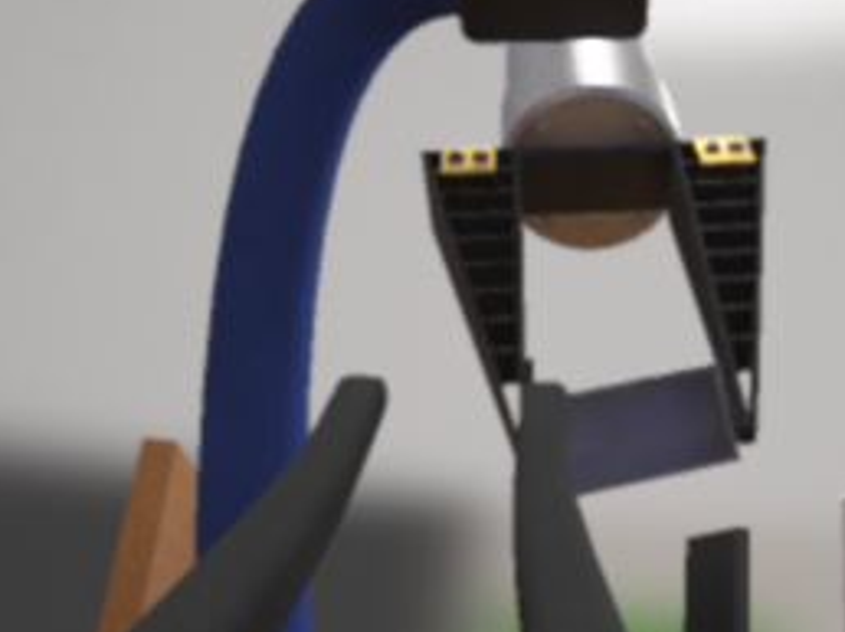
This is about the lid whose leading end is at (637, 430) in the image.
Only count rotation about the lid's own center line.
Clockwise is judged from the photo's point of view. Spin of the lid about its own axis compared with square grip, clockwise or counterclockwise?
counterclockwise
